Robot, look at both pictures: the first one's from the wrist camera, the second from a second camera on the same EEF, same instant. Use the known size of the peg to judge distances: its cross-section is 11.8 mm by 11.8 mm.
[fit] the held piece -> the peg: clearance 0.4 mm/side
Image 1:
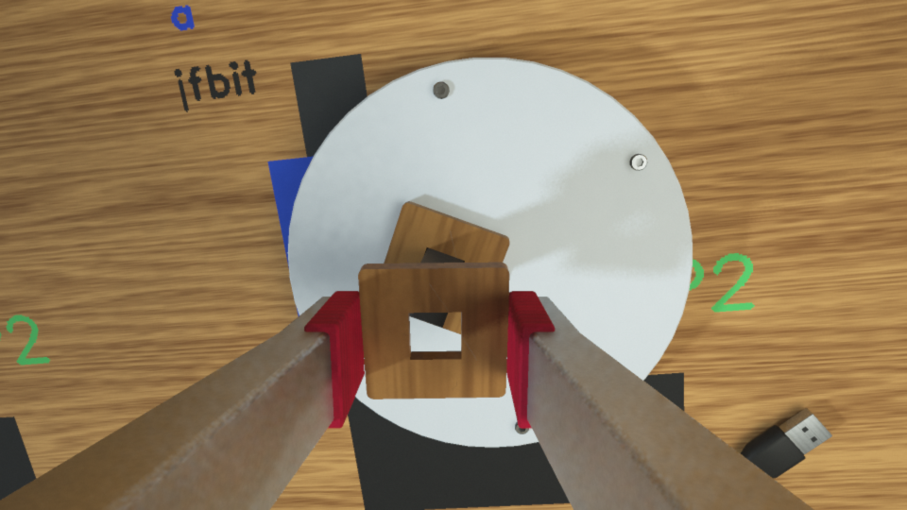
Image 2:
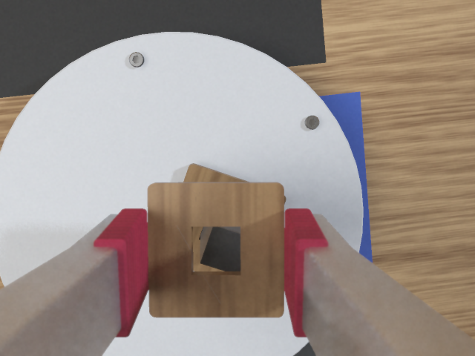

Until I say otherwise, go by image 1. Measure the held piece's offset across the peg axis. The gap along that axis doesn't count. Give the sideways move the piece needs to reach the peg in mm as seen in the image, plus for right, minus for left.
-3.9 mm
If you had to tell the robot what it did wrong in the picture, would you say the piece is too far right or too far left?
I'd say it's too far right.
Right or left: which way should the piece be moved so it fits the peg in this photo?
left
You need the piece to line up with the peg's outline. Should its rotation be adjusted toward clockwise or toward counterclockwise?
It should be adjusted toward clockwise.
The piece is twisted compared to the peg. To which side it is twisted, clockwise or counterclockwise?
Counterclockwise
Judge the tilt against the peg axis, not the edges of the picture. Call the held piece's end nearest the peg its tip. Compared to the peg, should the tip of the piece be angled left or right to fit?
Right.
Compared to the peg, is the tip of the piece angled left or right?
Left.
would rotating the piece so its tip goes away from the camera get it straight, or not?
yes
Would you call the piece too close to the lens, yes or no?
No
